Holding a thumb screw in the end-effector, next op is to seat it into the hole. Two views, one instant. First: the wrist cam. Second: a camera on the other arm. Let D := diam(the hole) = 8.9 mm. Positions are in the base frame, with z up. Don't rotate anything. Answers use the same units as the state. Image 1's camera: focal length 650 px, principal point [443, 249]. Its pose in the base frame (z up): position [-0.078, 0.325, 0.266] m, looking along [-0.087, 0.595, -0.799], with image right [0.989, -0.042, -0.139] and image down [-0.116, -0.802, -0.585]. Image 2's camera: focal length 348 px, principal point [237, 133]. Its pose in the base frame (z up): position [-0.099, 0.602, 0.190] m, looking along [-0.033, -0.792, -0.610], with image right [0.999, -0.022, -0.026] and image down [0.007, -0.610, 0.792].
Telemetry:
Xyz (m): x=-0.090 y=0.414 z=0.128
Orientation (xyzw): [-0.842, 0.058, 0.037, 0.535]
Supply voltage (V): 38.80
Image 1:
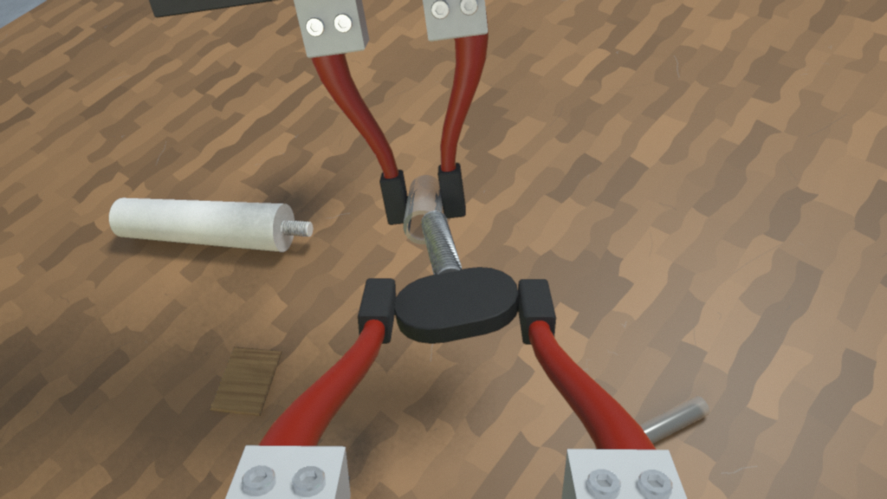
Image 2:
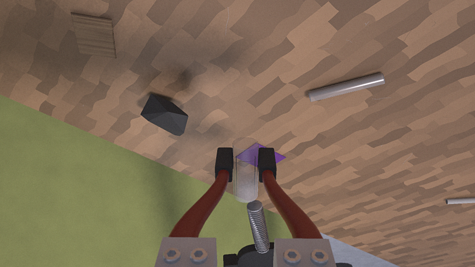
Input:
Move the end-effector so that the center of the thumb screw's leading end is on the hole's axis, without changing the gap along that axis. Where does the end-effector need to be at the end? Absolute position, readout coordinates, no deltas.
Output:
x=-0.094 y=0.413 z=0.125
